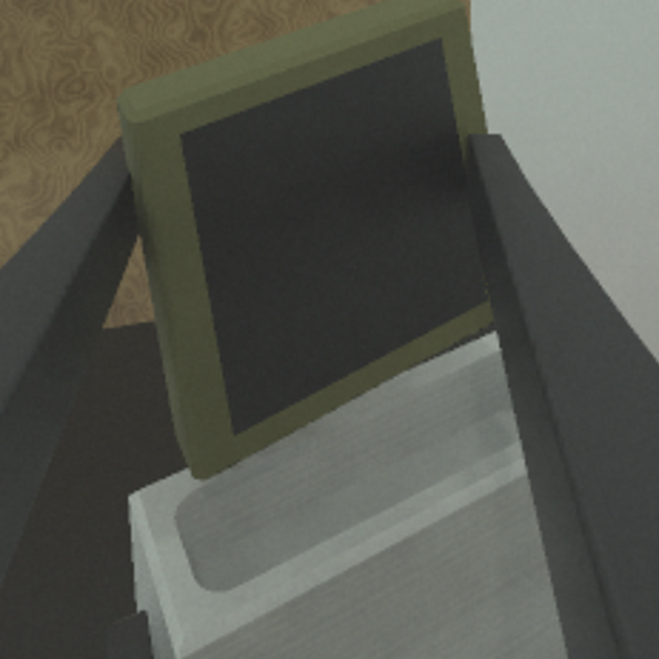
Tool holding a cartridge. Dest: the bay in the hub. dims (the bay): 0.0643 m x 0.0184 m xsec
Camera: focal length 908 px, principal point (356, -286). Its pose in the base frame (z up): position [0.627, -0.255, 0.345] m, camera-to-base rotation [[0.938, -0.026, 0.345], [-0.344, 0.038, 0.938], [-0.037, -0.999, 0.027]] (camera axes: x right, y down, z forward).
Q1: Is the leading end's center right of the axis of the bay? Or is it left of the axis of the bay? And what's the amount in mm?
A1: 3.2 mm left
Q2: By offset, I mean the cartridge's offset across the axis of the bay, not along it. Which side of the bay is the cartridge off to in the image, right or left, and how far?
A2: Left, 3.2 mm
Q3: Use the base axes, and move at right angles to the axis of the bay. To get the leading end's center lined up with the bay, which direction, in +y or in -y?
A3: -y
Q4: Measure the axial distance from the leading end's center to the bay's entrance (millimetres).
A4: 8.2
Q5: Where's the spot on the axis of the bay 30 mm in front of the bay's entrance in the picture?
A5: (369, 263)
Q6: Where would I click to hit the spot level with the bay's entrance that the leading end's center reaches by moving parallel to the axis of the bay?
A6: (361, 420)
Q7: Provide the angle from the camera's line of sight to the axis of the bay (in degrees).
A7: 51
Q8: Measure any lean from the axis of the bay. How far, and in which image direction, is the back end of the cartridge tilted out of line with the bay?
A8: 6° to the left
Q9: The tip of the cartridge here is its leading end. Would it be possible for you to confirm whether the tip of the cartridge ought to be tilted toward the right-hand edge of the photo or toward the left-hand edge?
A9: It ought to be tilted toward the left-hand edge.
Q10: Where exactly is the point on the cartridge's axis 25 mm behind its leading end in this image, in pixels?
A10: (330, 222)
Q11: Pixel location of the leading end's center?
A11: (357, 370)
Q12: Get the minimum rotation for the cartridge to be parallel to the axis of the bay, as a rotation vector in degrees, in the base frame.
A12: [2, 6, 0]
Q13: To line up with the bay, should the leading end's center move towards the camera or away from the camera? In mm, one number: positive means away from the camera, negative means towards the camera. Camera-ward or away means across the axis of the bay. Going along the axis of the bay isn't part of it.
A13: -7.3
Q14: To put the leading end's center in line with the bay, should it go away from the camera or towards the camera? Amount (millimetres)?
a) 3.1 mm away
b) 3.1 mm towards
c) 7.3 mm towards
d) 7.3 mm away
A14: c
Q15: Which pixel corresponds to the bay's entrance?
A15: (383, 453)
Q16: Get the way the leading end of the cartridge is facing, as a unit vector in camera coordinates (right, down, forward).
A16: [0.18, 0.98, 0.00]
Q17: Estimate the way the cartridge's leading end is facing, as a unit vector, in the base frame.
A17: [0.14, -0.02, -0.99]
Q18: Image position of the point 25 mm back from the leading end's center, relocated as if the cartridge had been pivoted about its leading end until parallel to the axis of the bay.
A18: (346, 220)
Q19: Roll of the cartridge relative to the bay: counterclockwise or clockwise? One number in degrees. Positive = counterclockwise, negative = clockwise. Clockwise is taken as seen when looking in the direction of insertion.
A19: 0
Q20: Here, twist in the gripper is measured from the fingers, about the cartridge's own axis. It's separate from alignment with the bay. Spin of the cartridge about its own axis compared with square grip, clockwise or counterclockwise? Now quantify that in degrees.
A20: 26° counterclockwise
